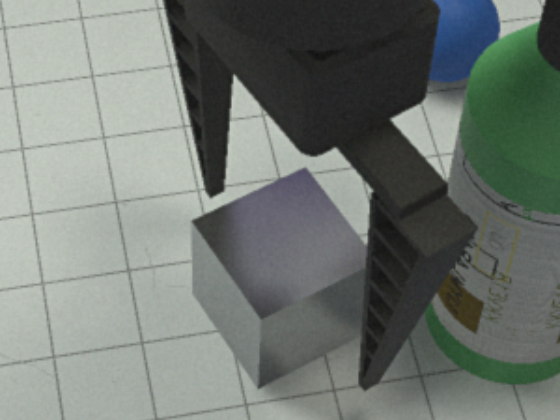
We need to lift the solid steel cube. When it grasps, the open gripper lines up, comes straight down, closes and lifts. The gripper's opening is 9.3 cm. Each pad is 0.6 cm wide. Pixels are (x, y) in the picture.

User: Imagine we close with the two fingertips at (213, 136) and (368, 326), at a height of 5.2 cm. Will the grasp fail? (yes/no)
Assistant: yes
